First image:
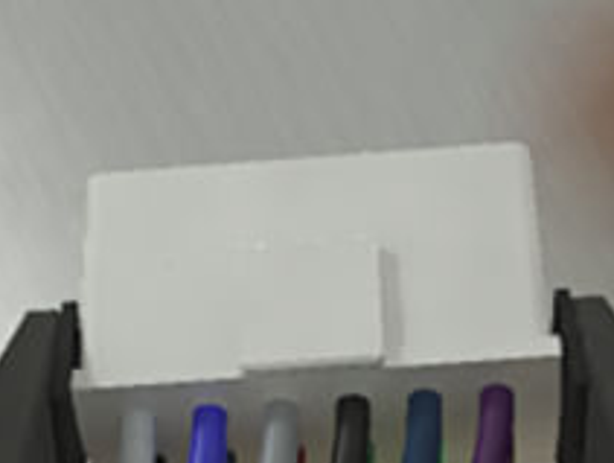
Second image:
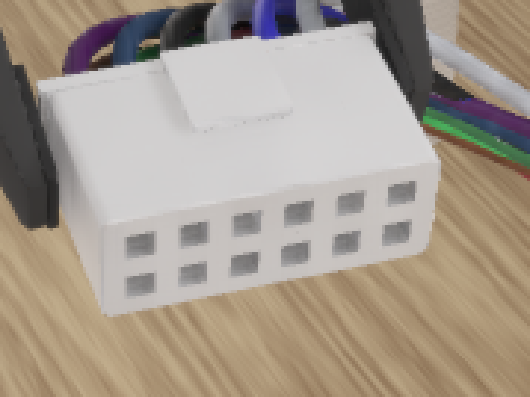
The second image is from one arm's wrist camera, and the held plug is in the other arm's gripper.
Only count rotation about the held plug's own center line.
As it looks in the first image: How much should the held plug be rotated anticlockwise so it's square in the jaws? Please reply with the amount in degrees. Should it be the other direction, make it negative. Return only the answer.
-4
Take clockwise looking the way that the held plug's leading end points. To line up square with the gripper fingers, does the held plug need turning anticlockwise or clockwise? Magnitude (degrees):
4° clockwise
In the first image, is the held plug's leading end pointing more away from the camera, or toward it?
away
